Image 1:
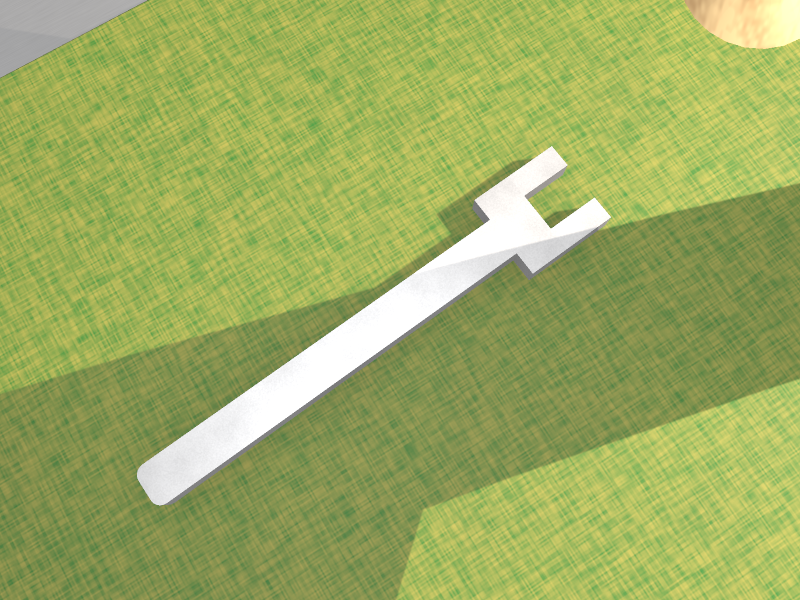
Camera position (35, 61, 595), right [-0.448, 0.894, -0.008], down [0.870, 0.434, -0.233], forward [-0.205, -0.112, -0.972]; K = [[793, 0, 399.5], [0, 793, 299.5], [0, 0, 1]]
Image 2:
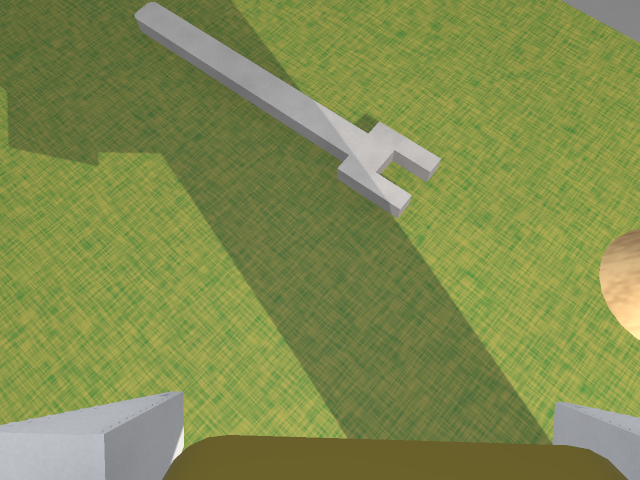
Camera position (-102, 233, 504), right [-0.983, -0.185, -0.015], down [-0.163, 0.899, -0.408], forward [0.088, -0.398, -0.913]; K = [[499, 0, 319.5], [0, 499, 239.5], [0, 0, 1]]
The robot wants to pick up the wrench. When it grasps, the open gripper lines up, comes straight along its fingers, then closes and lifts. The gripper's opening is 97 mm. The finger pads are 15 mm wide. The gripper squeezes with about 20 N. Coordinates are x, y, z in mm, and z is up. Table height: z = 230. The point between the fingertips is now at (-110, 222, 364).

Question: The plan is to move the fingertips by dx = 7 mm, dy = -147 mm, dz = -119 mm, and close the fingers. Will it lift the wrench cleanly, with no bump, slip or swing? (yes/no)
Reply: no
